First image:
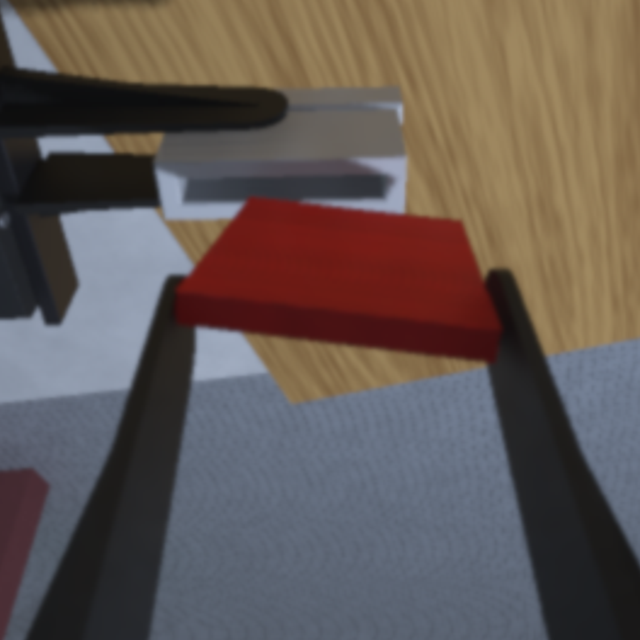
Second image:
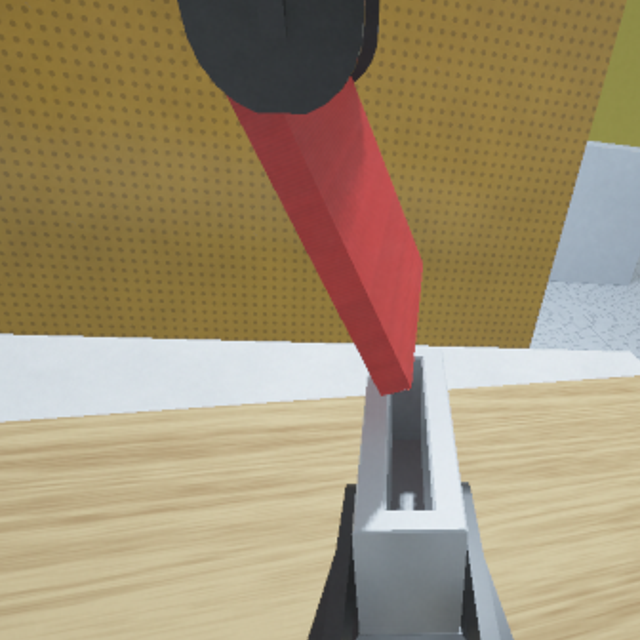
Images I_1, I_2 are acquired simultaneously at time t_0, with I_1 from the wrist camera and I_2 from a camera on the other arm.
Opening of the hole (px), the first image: [282, 190]
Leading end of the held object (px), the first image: [353, 219]
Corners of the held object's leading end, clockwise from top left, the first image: [249, 196], [461, 219], [458, 243], [248, 219]
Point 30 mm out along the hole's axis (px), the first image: [276, 263]
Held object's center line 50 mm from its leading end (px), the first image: [340, 295]
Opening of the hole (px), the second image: [407, 418]
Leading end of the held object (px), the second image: [405, 320]
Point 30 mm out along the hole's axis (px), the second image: [407, 279]
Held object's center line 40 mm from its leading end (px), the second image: [326, 138]
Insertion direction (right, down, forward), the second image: [-0.01, 0.84, 0.54]
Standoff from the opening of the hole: 13.9 mm
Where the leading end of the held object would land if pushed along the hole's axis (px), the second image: [405, 374]
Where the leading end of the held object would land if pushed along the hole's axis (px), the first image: [351, 188]
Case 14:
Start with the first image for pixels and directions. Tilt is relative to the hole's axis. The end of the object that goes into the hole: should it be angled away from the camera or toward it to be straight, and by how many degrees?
Toward the camera, 21°
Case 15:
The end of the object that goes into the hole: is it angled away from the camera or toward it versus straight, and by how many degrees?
Away from the camera, 21°
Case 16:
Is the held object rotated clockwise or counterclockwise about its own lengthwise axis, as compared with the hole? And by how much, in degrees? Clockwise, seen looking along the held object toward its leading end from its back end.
Clockwise, 6°
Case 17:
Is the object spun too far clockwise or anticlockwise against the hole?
clockwise
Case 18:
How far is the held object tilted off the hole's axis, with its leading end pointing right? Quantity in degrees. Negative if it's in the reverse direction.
6
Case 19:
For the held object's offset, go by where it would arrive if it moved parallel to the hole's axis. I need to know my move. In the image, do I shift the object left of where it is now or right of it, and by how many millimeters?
Left of it, 18.4 mm
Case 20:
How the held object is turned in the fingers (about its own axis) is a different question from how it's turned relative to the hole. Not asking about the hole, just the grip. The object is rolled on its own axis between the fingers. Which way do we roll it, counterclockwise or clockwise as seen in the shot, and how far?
Counterclockwise, 7°
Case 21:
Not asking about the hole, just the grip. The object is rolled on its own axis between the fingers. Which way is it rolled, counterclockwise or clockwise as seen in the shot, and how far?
Clockwise, 7°
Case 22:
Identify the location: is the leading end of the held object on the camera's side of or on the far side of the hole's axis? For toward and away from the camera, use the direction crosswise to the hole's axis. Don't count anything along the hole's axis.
Camera's side
